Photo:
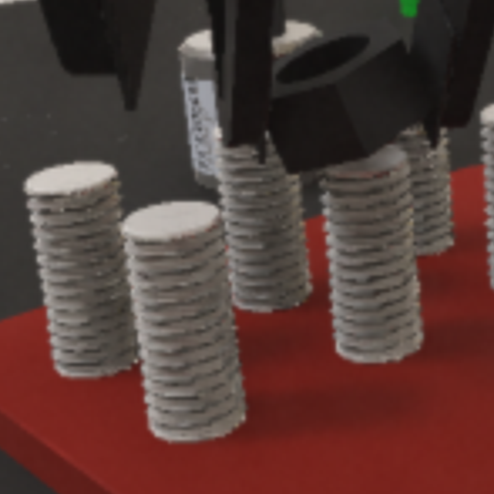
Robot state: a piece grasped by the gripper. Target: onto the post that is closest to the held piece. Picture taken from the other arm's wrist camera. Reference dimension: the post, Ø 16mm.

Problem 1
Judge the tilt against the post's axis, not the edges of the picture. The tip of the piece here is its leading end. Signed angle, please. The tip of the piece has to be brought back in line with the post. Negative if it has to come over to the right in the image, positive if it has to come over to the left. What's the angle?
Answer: 18°
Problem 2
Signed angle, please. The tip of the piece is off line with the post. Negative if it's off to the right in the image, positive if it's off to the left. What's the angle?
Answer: -18°
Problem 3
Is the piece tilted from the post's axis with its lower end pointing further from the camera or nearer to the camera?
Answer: Further
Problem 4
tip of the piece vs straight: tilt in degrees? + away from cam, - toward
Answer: +5°
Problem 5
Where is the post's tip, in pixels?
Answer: (363, 158)
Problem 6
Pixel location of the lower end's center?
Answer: (354, 130)
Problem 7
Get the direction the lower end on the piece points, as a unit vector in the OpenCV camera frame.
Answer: [0.37, 0.86, 0.37]
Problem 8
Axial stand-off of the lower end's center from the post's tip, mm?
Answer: 6.0 mm
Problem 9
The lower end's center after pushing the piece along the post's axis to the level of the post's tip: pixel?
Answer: (357, 164)
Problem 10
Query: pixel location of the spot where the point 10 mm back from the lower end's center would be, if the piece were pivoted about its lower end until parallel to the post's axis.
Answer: (349, 72)
